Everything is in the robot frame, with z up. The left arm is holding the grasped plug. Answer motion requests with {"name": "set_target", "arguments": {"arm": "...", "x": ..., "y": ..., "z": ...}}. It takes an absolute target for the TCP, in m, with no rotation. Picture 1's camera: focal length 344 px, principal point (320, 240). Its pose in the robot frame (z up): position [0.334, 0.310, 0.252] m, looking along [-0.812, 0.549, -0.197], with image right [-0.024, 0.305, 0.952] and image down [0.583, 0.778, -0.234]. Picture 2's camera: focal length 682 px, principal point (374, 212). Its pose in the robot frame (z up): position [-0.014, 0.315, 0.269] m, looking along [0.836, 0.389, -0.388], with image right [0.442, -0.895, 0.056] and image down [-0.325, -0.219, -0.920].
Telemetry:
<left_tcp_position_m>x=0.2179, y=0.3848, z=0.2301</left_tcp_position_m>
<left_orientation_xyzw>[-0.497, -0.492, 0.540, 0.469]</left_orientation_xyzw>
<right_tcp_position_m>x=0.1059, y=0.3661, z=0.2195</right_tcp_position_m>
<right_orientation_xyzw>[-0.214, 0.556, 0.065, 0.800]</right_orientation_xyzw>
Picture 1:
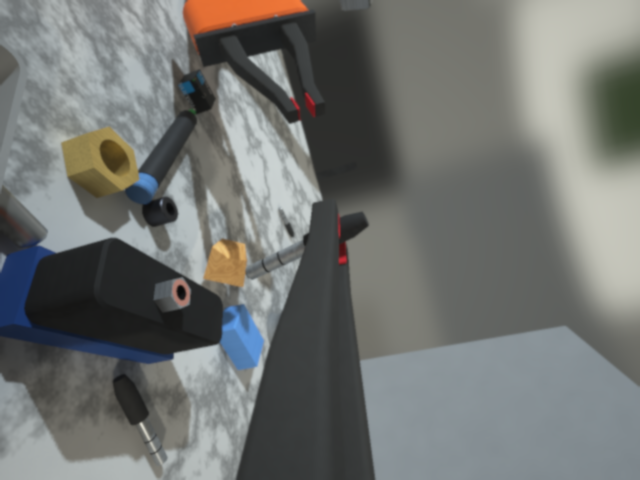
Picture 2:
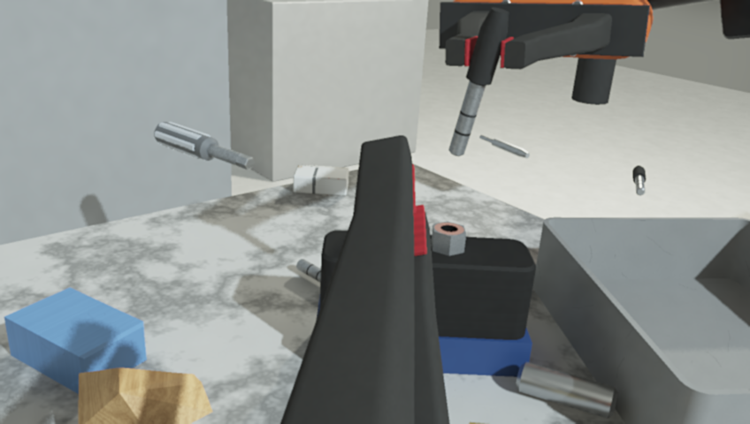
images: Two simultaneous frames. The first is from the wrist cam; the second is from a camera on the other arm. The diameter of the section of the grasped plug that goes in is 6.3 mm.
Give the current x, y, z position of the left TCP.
x=0.2179, y=0.3848, z=0.2301
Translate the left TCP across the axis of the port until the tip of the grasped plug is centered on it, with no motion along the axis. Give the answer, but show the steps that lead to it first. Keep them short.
Now at x=0.2179, y=0.3848, z=0.2301
Move by x=0.0020, y=0.0000, z=0.0000
x: 0.2179 + 0.0020 = 0.2199
y: 0.3848 + 0.0000 = 0.3848
z: 0.2301 + 0.0000 = 0.2301
=> {"name": "set_target", "arguments": {"arm": "left", "x": 0.2199, "y": 0.3848, "z": 0.2301}}
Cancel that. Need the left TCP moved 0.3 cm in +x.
{"name": "set_target", "arguments": {"arm": "left", "x": 0.2209, "y": 0.3848, "z": 0.2301}}
